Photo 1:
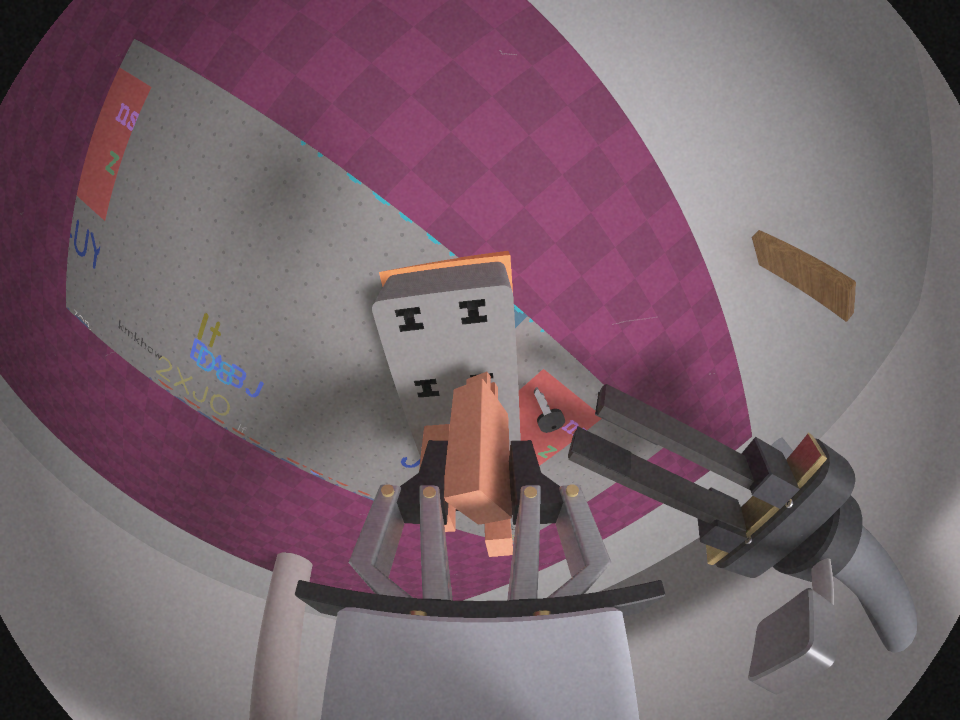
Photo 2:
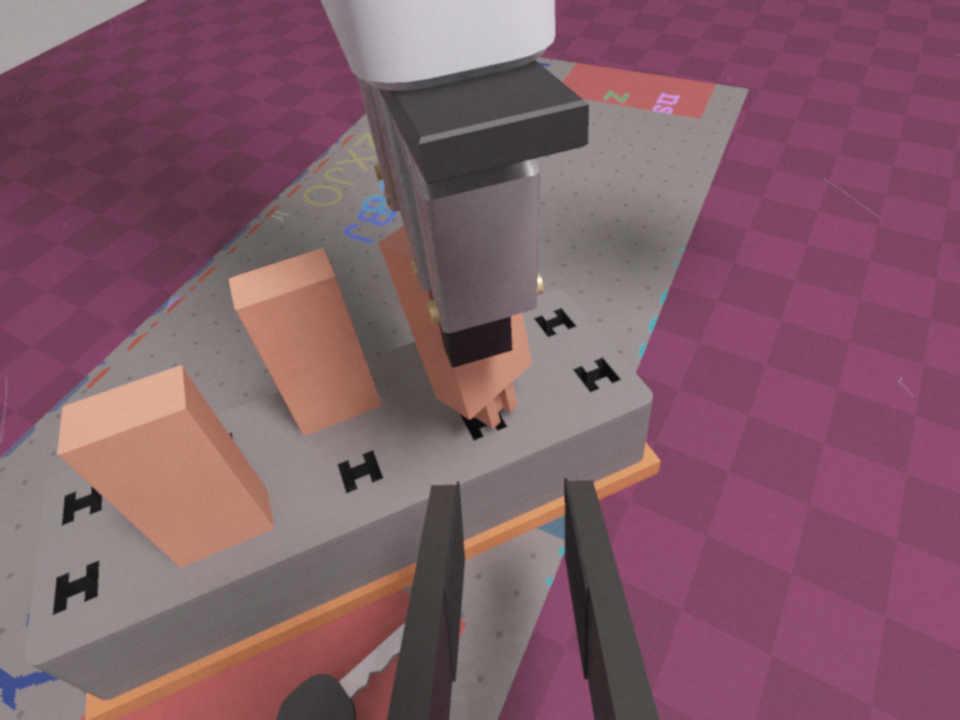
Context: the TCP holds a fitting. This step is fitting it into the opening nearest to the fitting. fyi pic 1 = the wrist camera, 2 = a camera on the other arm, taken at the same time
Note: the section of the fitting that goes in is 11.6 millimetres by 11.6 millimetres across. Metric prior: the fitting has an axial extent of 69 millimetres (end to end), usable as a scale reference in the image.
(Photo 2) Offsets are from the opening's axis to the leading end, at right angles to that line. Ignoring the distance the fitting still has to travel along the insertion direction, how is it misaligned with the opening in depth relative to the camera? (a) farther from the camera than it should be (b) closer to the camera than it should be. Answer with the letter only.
a

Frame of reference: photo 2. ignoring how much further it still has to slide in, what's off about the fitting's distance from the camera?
it's too far

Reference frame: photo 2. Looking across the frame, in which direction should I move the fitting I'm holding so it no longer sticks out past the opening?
To the left.

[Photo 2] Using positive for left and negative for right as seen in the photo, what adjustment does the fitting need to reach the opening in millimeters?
+3.4 mm

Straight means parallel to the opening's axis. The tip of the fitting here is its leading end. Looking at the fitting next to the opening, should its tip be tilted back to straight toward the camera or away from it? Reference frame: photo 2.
Its tip should be tilted back away from the camera.

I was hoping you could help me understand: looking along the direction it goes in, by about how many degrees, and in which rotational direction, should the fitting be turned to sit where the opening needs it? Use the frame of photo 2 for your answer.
22° clockwise

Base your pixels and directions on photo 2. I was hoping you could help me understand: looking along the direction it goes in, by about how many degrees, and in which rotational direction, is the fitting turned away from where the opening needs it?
22° counterclockwise

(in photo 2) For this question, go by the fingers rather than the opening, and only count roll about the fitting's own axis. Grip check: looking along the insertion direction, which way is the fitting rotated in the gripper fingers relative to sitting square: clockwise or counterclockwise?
Counterclockwise

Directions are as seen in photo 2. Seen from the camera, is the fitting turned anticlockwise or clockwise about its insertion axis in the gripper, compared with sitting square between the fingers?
Anticlockwise

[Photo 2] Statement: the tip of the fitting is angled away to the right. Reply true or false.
true
